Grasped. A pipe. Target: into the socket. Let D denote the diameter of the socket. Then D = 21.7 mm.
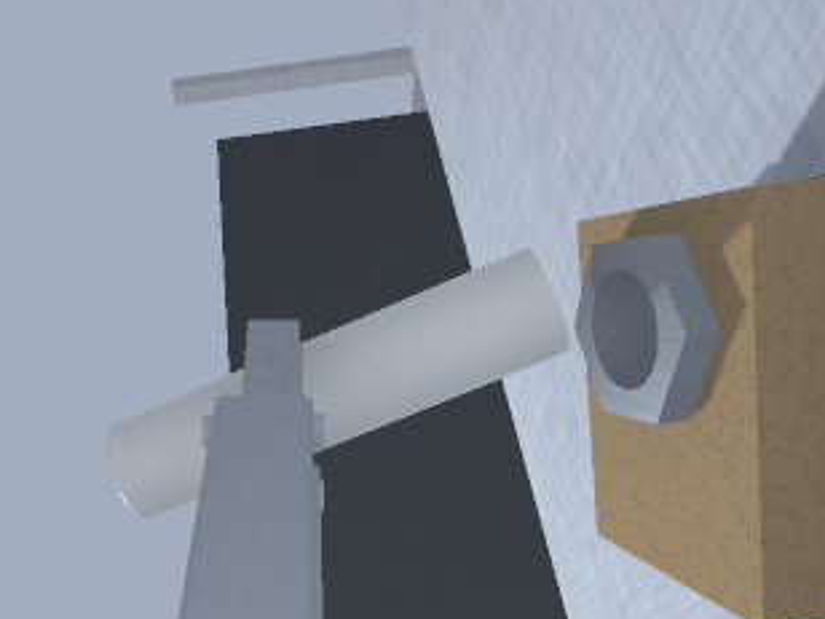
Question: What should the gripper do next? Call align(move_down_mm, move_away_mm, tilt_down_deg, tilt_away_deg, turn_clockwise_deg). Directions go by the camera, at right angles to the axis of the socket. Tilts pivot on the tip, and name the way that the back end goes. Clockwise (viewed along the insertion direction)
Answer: align(7.3, -7.0, -15, -15, 0)
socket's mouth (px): (622,330)
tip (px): (545,300)
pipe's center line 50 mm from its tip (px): (300,401)
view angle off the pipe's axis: 80°
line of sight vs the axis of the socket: 61°
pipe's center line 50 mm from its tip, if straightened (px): (280,336)
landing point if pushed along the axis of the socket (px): (598,293)
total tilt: 21°
